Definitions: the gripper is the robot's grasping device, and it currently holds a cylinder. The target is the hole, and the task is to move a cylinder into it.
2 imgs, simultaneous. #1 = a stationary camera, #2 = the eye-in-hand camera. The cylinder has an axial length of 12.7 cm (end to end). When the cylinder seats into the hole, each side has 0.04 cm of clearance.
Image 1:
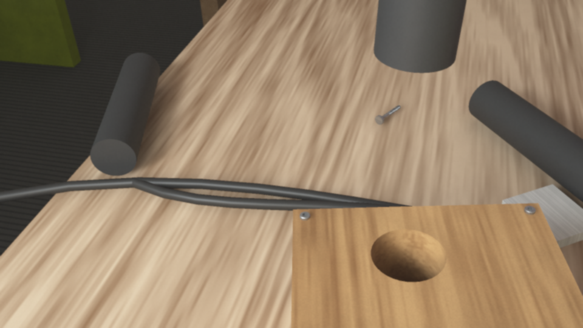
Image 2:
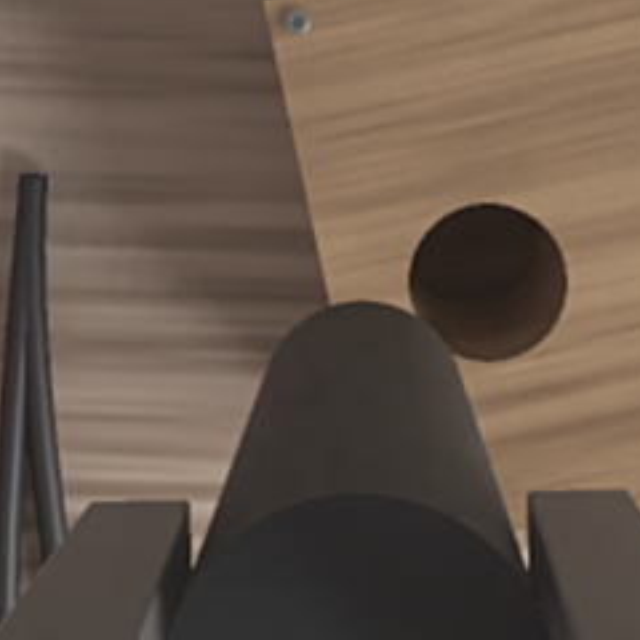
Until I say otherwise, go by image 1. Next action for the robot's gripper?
Swing the cylinder's back end 3 deg left, pivoting on its tip. Shift the cylinder 4.1 mm right and 24.1 mm towards the camera. Then push it straight in.
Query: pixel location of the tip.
(414, 53)
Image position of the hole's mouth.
(408, 254)
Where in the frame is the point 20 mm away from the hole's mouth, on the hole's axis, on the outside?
(411, 218)
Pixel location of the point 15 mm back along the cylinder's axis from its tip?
(419, 15)
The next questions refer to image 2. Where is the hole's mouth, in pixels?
(487, 282)
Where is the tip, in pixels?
(362, 403)
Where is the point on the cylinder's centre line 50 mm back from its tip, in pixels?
(361, 475)
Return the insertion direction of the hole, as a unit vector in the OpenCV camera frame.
[0.01, 0.00, 1.00]
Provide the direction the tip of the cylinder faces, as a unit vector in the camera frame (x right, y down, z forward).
[0.01, 0.06, 1.00]
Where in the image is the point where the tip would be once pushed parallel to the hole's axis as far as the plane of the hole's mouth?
(364, 307)
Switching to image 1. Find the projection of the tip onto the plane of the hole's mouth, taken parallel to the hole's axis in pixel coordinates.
(401, 215)
